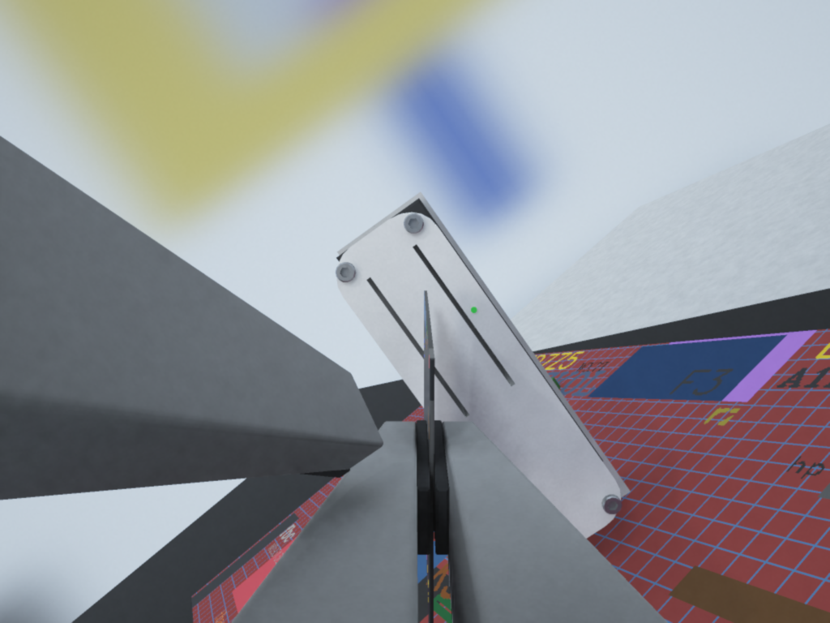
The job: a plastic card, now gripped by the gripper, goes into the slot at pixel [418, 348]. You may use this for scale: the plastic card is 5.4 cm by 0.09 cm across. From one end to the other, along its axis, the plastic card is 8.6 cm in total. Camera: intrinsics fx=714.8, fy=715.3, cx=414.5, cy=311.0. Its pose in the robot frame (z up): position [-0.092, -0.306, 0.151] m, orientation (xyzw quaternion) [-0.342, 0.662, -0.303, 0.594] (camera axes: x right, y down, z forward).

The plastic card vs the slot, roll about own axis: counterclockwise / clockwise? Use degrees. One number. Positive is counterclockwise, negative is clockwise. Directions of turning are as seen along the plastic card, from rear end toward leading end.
-35

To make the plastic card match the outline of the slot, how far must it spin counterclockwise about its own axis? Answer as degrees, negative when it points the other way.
+35

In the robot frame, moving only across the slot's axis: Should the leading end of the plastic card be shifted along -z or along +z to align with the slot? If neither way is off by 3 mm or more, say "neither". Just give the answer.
+z

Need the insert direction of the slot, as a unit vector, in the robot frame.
[1.00, -0.09, 0.00]

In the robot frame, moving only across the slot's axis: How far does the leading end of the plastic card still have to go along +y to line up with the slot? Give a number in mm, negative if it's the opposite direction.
-2.3

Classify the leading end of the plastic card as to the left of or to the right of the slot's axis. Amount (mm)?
Right, 2.1 mm

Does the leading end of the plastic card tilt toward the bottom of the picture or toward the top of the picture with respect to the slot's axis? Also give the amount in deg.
Up, 2°

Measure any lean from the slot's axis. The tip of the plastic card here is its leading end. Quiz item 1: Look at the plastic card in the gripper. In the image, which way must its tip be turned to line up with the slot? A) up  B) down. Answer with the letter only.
B

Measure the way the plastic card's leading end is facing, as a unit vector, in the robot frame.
[0.99, -0.10, 0.03]

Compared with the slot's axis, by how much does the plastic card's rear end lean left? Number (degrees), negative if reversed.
-1

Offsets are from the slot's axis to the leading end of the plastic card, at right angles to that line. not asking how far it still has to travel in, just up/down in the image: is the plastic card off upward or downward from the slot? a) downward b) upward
a

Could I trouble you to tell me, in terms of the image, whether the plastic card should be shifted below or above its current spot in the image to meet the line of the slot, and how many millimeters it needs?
Above, 7.0 mm

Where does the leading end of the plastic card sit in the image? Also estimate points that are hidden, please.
(425, 378)

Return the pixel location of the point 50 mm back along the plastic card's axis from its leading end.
(428, 434)

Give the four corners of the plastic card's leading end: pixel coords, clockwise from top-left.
(424, 294), (427, 294), (426, 458), (423, 458)

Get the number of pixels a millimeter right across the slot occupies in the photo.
3.1

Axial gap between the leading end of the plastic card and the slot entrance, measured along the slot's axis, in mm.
Can't tell exactly from nearly end-on: roughly 1 to 25 mm. A side view would settle it.

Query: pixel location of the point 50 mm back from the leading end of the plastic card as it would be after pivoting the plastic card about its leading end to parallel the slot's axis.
(426, 428)

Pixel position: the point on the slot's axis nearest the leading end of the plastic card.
(418, 355)

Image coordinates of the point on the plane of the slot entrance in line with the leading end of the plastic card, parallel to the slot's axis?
(425, 369)

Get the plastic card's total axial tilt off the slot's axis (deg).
2°
